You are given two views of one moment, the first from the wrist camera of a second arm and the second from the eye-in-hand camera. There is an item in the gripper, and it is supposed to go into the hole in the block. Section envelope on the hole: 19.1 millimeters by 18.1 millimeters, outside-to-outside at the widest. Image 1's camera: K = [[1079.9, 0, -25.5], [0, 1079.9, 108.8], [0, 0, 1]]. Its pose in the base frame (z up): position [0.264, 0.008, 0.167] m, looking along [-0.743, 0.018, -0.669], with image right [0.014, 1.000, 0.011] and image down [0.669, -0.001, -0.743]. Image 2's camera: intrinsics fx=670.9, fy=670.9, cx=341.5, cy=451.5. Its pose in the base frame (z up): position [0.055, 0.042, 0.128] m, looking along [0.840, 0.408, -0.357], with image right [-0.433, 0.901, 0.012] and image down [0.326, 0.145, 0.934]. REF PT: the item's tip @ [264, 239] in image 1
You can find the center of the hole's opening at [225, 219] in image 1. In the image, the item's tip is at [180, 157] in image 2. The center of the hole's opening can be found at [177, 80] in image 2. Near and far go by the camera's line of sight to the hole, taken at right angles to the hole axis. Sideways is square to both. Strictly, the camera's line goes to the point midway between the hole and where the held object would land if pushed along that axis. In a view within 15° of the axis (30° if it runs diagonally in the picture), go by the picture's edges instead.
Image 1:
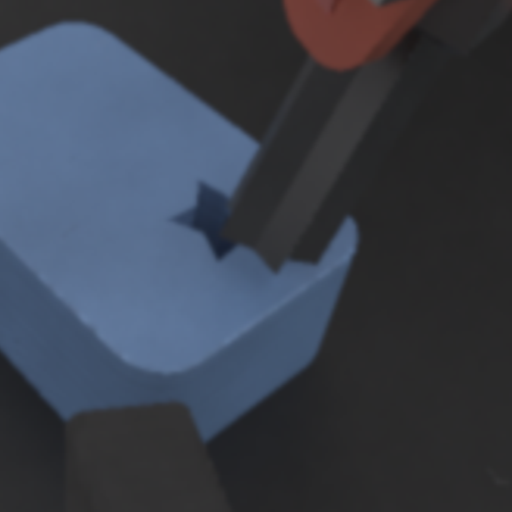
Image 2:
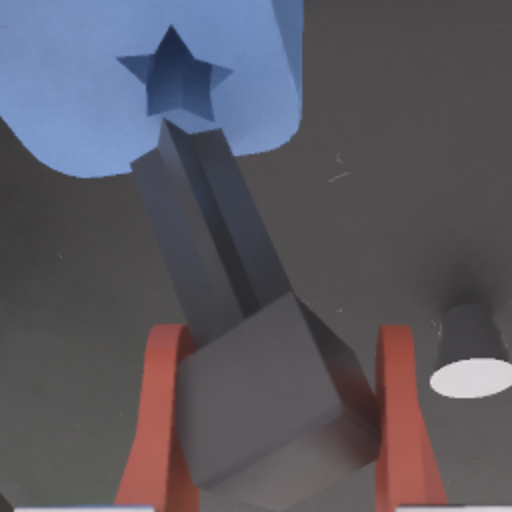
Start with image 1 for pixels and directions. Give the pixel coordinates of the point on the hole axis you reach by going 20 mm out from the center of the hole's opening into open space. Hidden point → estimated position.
[246, 134]
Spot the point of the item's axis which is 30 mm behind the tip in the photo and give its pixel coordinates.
[356, 85]
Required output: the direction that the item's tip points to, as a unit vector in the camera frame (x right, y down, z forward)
[-0.32, 0.82, 0.48]
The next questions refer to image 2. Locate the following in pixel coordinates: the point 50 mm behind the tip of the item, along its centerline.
[274, 390]
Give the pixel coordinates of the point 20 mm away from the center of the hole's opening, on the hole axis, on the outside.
[167, 175]
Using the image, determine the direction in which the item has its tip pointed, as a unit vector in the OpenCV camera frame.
[-0.37, -0.86, 0.36]
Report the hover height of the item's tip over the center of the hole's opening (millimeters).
6 mm
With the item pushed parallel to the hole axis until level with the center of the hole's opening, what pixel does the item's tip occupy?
[183, 131]
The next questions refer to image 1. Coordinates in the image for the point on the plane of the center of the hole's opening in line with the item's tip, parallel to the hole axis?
[257, 264]
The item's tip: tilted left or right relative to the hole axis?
left
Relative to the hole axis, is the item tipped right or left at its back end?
right
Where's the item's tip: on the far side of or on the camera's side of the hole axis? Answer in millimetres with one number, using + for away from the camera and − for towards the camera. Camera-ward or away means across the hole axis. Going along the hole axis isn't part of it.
-8
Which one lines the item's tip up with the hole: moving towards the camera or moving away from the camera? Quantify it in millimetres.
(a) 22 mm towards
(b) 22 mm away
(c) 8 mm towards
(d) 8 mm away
d
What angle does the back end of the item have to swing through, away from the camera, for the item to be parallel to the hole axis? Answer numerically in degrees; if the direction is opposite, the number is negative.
-17
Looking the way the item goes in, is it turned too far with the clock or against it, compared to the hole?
Against it
